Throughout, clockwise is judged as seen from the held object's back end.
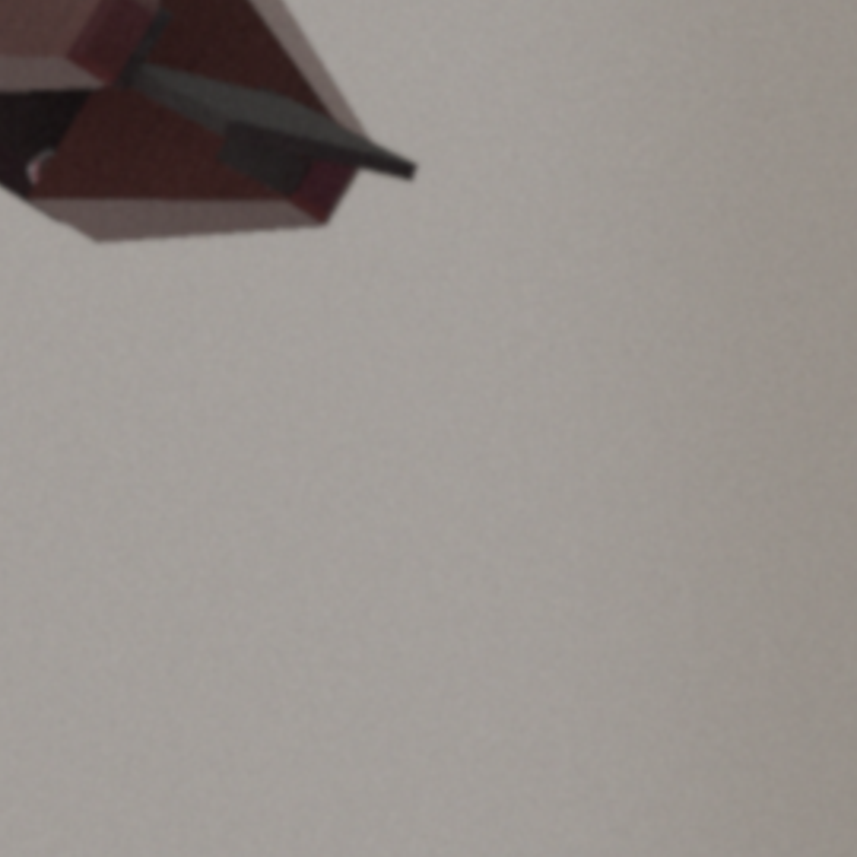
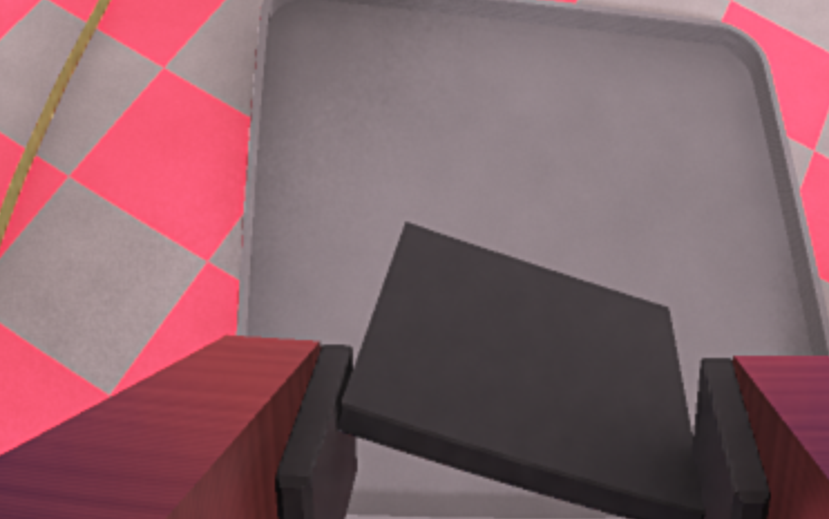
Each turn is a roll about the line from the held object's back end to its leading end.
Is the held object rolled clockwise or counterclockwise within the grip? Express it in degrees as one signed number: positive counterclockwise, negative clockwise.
-17

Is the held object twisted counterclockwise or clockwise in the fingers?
clockwise
